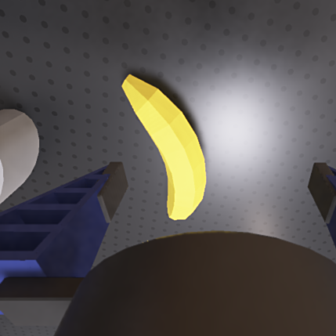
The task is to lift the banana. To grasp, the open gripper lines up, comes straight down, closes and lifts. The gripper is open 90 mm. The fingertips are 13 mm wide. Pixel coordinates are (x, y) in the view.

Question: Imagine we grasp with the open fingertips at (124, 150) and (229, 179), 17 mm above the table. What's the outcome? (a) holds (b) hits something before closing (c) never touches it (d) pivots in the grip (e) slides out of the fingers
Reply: e
